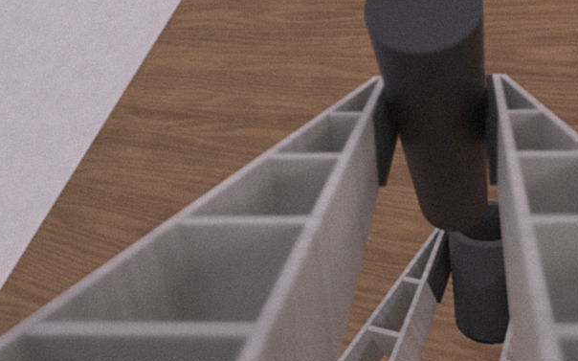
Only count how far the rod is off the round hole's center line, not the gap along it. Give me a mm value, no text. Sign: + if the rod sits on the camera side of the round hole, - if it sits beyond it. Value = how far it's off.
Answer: 21

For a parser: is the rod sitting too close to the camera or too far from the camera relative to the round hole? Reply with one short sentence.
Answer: It is too close to the camera.

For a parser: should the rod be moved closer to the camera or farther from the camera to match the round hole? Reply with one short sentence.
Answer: It should be moved farther from the camera.

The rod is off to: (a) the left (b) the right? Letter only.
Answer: a

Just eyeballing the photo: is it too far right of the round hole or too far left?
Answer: It's too far left.

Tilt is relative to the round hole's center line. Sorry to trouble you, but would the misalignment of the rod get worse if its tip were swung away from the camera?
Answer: Yes

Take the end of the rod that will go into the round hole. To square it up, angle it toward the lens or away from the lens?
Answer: Toward the lens

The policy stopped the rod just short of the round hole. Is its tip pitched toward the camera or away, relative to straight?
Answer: Its tip is pitched away from the camera.
